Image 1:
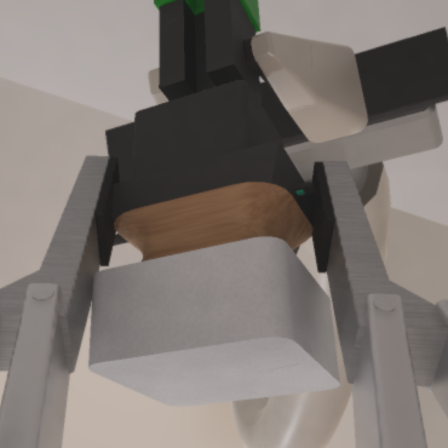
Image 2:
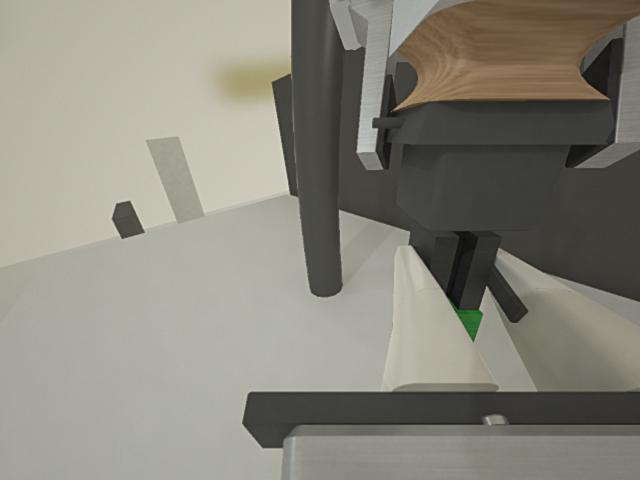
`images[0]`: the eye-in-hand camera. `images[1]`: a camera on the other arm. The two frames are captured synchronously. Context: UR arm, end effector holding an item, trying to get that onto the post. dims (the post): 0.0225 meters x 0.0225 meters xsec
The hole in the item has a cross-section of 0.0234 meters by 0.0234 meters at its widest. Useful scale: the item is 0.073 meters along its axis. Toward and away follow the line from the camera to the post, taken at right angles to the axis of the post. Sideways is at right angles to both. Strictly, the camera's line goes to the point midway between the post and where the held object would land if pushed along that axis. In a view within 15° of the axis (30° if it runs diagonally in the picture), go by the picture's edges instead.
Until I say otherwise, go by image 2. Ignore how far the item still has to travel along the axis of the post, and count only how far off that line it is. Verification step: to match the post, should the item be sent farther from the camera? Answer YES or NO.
YES

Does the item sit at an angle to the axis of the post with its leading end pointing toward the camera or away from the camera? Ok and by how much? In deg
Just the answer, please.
Away, 0.1°

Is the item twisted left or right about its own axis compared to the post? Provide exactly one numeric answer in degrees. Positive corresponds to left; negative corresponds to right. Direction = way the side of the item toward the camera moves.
0.0

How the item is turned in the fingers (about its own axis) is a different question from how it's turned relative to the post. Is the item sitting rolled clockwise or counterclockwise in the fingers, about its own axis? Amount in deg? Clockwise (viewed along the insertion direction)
Counterclockwise, 23.8°
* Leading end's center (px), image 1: [211, 128]
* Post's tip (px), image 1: [211, 99]
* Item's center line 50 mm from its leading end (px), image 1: [216, 289]
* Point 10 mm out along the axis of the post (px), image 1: [213, 128]
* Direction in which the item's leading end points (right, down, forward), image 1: [-0.01, -0.89, 0.46]
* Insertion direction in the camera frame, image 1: [-0.01, -0.89, 0.46]
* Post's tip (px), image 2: [452, 225]
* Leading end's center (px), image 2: [455, 214]
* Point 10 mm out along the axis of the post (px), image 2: [458, 200]
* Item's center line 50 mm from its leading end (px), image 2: [495, 37]
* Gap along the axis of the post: 6 mm
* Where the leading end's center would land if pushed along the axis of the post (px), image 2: [452, 230]
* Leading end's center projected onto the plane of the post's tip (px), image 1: [210, 111]

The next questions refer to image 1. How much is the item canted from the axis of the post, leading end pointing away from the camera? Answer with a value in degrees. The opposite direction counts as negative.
-0.1
